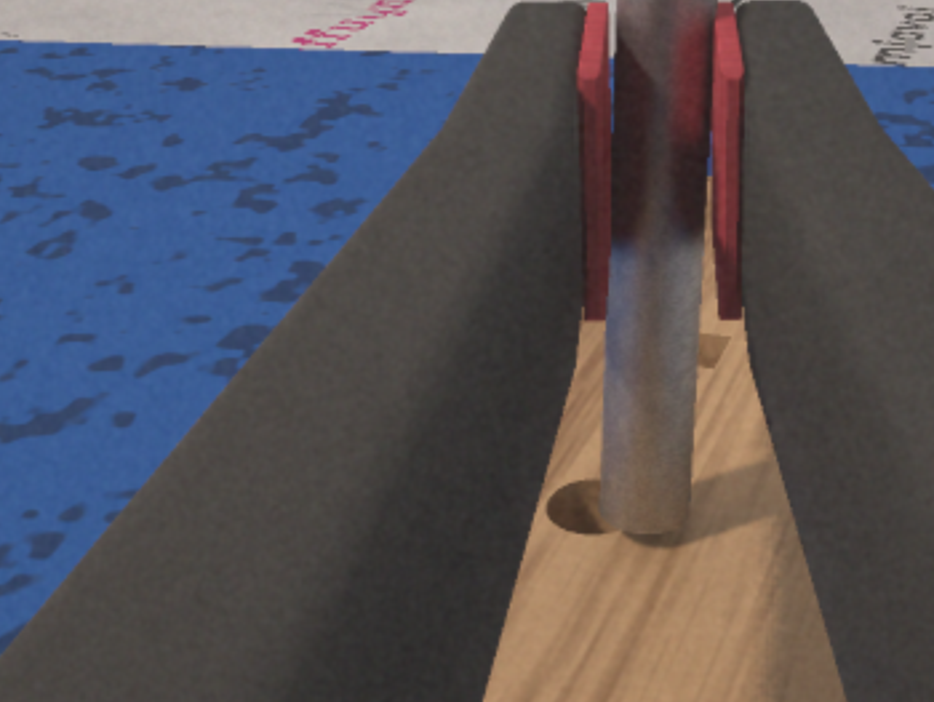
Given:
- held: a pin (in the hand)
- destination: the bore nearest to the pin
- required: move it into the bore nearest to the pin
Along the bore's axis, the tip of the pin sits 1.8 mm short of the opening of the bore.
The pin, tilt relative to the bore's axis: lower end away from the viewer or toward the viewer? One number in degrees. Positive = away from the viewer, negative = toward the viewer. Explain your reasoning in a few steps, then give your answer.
Lower end at [644, 509]
30 mm back along its center line: [658, 183]
If it were straight, that would be at [641, 190]
The difference has a component of 6.7 px away from the viewer
At about 4.82 px/mm, that's 6.7 / 4.82 = 1.4 mm
Its top leans asin(1.4 / 30) = 3° that way, so its lower end points toward the viewer
So: -3
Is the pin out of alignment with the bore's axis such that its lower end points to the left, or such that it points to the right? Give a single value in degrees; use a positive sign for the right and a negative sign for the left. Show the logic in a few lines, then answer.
Lower end at [644, 509]
30 mm back along its center line: [658, 183]
If it were straight, that would be at [641, 190]
The difference has a component of 17.9 px to the right
At about 12.47 px/mm, that's 17.9 / 12.47 = 1.4 mm
Its top leans asin(1.4 / 30) = 3° that way, so its lower end points to the left
So: -3
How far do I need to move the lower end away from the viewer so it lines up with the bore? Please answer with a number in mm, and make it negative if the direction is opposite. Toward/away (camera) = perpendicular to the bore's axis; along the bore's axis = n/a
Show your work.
Lower end at [644, 509], bore at [594, 506]
Gap along the axis ≈ 1.8 mm
Pushed straight in, it lands at [644, 527]
Its miss has a component of 22.8 px toward the viewer
Scale that way ≈ 6.57 px/mm
Offset = 22.8 / 6.57 = 3.5 mm
So: 3.5
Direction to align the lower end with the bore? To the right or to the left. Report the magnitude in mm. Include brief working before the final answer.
Lower end at [644, 509], bore at [594, 506]
Gap along the axis ≈ 1.8 mm
Pushed straight in, it lands at [644, 527]
Its miss has a component of 49.6 px to the right
Scale that way ≈ 11.37 px/mm
Offset = 49.6 / 11.37 = 4.4 mm
So: left, 4.4 mm
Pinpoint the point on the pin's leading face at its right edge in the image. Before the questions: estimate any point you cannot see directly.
[689, 510]
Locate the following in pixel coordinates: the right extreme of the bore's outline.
[643, 504]
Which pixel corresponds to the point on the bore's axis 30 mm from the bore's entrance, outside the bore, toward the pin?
[587, 195]
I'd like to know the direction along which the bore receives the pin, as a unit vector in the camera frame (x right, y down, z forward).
[0.00, 0.93, 0.36]
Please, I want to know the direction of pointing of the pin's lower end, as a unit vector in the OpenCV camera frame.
[-0.05, 0.95, 0.32]
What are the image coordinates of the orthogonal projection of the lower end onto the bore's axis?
[594, 488]
